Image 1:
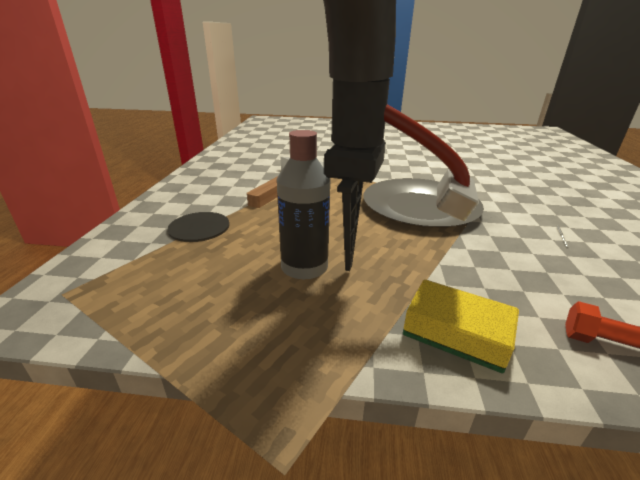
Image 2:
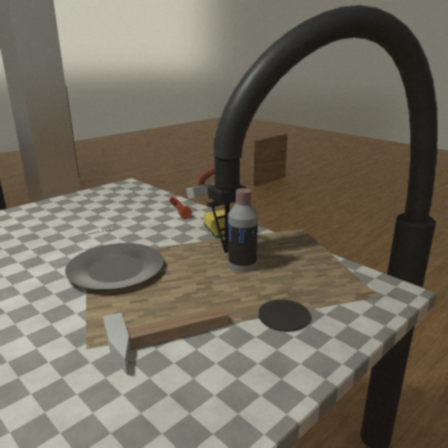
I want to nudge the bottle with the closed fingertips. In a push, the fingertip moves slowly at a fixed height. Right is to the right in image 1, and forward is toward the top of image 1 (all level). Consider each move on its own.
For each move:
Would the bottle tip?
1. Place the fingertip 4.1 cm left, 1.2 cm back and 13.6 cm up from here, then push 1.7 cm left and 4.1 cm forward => Yes
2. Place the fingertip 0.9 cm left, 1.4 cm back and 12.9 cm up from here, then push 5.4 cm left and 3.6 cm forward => Yes
